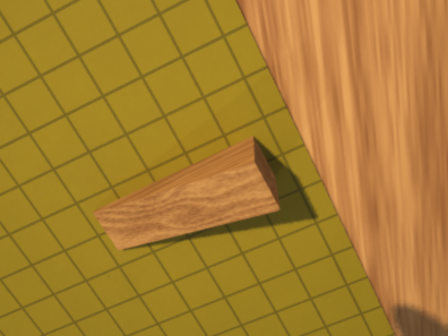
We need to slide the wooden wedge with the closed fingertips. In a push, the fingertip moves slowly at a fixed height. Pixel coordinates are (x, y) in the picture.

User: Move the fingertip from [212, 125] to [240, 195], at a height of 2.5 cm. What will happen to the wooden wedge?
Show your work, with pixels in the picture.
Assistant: In the picture, it goes mostly down.
The center of mass is at [203, 194]. Projected to the push's height, it's at [201, 207].
The push's line passes right of the center of mass.
Pushing down, right of the center of mass, turns it clockwise.
Answer: It slides, and turns clockwise by about 25° (seen from above).
